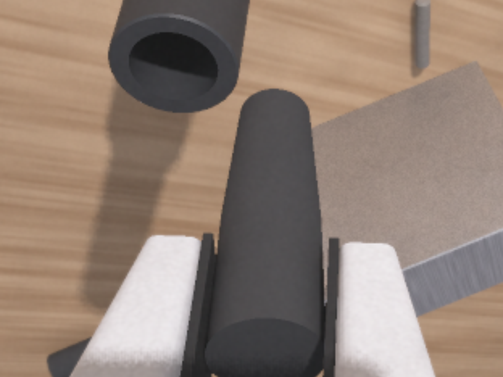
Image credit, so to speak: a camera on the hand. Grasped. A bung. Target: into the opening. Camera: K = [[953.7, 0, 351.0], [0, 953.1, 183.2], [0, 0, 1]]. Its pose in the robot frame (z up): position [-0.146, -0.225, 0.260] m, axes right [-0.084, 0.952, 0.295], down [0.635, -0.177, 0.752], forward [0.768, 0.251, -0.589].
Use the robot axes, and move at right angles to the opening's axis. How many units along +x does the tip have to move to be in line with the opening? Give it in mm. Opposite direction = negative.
-0.5

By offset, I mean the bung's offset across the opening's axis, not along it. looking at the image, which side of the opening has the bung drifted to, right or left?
right

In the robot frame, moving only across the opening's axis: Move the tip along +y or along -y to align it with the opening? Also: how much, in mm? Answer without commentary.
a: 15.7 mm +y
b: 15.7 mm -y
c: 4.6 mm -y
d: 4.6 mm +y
b

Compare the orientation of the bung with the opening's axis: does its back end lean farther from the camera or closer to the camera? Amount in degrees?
5 degrees closer

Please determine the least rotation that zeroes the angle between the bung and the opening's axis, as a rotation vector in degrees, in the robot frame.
[3, 4, 2]

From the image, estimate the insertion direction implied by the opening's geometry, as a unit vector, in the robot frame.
[0.05, 0.32, -0.95]

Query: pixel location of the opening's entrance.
(173, 67)

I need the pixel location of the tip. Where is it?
(275, 116)

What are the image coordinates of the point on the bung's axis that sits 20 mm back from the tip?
(271, 209)

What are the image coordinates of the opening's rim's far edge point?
(170, 99)

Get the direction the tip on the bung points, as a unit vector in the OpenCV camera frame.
[-0.04, -0.68, 0.73]

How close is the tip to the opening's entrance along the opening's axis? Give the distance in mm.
8.8 mm

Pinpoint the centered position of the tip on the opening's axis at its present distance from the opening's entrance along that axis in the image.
(165, 105)

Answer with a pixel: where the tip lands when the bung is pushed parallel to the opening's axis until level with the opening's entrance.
(279, 78)

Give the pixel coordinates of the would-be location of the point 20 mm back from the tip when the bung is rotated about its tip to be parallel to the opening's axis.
(264, 216)
